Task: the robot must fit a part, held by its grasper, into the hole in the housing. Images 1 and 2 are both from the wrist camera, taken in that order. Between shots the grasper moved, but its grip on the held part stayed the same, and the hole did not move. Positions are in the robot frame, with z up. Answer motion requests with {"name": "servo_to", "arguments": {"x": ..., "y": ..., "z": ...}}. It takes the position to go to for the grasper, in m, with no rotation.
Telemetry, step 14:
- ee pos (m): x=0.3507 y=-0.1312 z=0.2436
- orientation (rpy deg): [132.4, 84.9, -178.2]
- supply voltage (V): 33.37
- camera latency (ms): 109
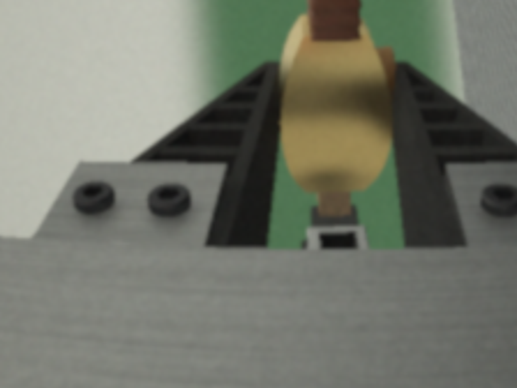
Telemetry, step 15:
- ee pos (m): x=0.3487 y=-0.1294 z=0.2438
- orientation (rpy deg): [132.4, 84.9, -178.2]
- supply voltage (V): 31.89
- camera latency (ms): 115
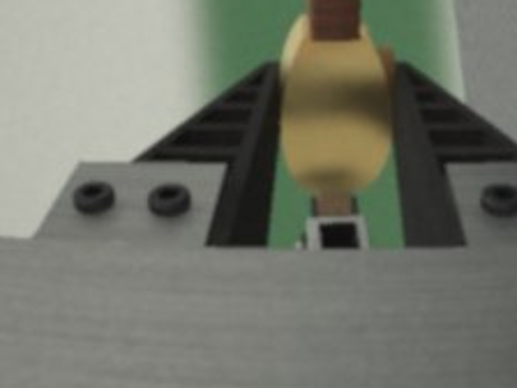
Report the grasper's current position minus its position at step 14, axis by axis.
x=-0.0020 y=0.0018 z=0.0002

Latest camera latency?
115 ms

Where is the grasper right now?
x=0.3487 y=-0.1294 z=0.2438
